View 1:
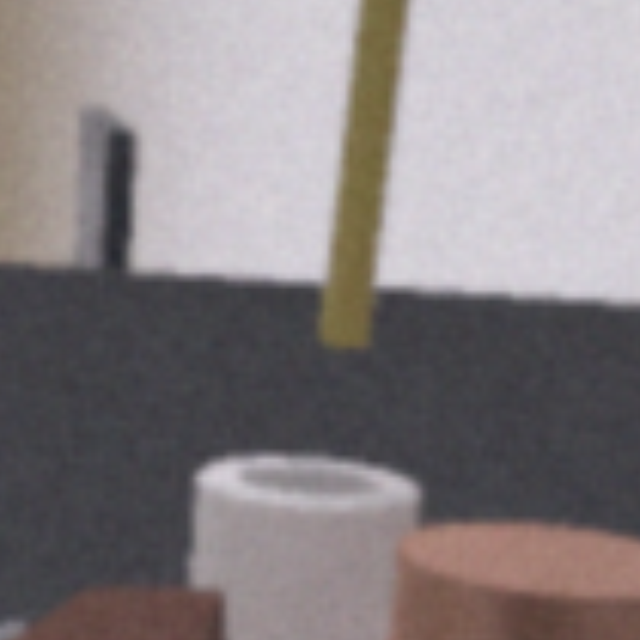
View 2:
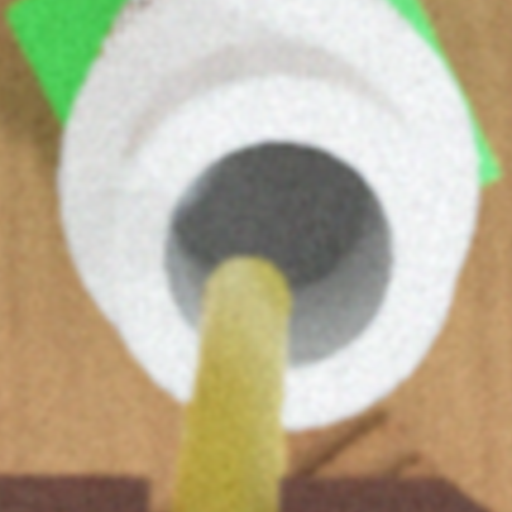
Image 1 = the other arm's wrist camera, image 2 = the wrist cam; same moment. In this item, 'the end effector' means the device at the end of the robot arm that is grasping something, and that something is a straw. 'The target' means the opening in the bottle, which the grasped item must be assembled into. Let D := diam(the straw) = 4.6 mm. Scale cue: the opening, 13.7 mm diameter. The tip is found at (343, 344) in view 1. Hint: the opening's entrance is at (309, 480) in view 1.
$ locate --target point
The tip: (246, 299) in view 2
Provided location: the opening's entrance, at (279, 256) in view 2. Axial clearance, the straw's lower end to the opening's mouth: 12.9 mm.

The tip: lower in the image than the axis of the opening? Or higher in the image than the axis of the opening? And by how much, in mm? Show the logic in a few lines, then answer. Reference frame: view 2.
Tip at (246, 299), opening at (279, 256)
Gap along the axis ≈ 12.9 mm
Pushed straight in, it lands at (243, 264)
Its miss has a component of 8.2 px toward the bottom of the picture
Scale that way ≈ 17.05 px/mm
Offset = 8.2 / 17.05 = 0.5 mm
Answer: lower, 0.5 mm
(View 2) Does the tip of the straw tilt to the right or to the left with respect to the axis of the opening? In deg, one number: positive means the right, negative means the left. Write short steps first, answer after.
Tip at (246, 299)
30 mm back along its center line: (233, 442)
If it were straight, that would be at (253, 403)
The difference has a component of 20.2 px to the left
At about 22.36 px/mm, that's 20.2 / 22.36 = 0.9 mm
Its back end leans asin(0.9 / 30) = 2° that way, so its tip points to the right
Answer: +2
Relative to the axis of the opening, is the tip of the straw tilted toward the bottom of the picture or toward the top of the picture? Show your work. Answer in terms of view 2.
Tip at (246, 299)
30 mm back along its center line: (233, 442)
If it were straight, that would be at (253, 403)
The difference has a component of 38.3 px toward the bottom of the picture
At about 21.98 px/mm, that's 38.3 / 21.98 = 1.7 mm
Its back end leans asin(1.7 / 30) = 3° that way, so its tip points toward the top of the picture
Answer: up
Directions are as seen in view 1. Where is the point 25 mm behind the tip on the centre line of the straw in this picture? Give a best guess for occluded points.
(377, 63)
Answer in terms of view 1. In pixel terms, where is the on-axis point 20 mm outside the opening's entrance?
(325, 264)
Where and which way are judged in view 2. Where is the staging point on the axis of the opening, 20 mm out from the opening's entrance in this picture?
(287, 311)
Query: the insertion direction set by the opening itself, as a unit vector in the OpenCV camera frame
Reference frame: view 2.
[-0.01, -0.27, 0.96]
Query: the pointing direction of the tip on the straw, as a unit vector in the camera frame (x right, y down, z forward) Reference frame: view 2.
[0.02, -0.32, 0.95]
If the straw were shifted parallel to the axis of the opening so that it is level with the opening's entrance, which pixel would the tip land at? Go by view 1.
(332, 482)
